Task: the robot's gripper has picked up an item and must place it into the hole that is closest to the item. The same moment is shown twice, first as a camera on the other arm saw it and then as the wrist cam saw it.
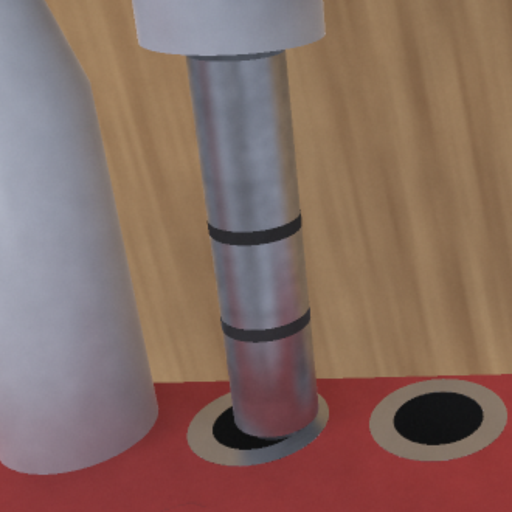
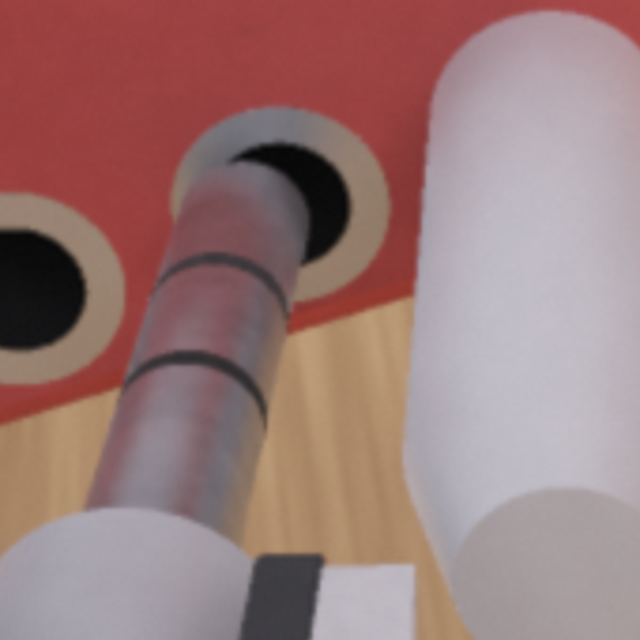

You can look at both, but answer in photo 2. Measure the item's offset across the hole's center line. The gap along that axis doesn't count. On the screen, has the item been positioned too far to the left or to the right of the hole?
It has been positioned too far to the left.
